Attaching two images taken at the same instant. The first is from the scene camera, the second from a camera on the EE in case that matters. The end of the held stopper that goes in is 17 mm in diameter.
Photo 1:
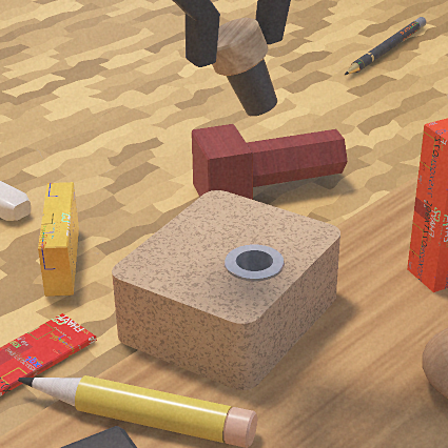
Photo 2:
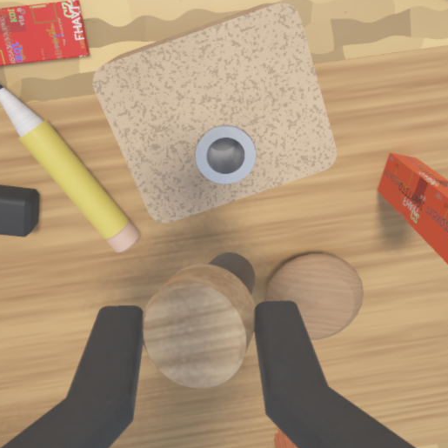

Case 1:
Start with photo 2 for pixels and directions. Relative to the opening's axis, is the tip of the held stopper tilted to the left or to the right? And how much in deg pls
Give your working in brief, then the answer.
Tip at [231, 276]
30 mm back along its center line: [199, 324]
If it were straight, that would be at [240, 352]
The difference has a component of 36.8 px to the left
At about 4.43 px/mm, that's 36.8 / 4.43 = 8.3 mm
Its rear end leans asin(8.3 / 30) = 16° that way, so its tip points to the right
=> Right, 16°
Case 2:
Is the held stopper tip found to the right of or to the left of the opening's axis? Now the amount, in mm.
Left, 4.5 mm
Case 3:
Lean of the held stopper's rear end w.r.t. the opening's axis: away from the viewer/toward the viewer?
Toward
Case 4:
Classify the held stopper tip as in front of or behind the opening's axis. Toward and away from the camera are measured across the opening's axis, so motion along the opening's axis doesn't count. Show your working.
Photo 2: tip at [231, 276], opening at [225, 155]
Photo 1: tip at [261, 106], opening at [254, 260]
Let g be the gap along the axis, d the offset away from photo 2's camera, and s the offset to the right in photo 2
s ≈ -4.5 mm
In photo 2 it looks 34.6 mm out along the axis: 0.33 g + 0.94 d + 0.03 s = 34.6
In photo 1 it looks 65.4 mm out along the axis: 0.83 g - 0.38 d + 0.42 s = 65.4
Solving: g = 84.4 mm, d = 7.3 mm
=> Behind
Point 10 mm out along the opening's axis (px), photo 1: [254, 243]
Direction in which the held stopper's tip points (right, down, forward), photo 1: [0.39, 0.72, 0.58]
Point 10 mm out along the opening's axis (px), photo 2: [227, 163]
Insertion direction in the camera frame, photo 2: [-0.07, -0.31, 0.95]
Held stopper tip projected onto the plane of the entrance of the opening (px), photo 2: [218, 172]
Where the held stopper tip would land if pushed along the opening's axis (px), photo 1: [259, 270]
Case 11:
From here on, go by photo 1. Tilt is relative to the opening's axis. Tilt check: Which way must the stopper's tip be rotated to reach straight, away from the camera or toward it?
The tip must be rotated 3° toward the camera.
